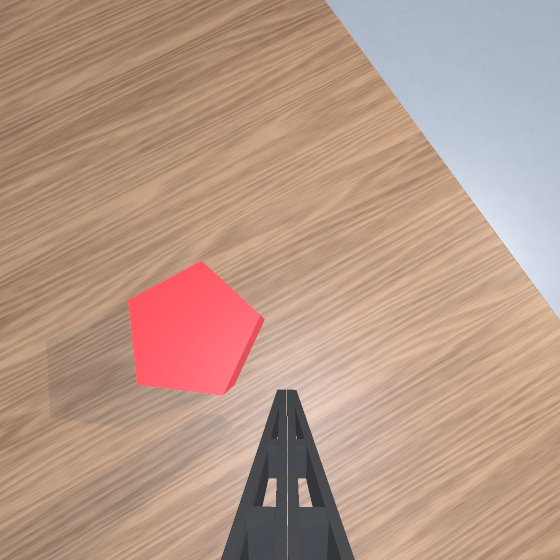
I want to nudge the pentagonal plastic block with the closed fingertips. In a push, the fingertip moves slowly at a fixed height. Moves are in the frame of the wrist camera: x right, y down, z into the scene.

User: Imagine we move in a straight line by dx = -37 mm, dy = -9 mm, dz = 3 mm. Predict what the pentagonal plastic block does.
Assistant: It slides, and turns clockwise by about 25° (seen from above).

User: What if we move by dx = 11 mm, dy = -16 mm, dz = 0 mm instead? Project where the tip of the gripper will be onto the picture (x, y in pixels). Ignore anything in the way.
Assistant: (314, 359)

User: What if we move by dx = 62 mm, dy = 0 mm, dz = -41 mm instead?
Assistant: (517, 457)
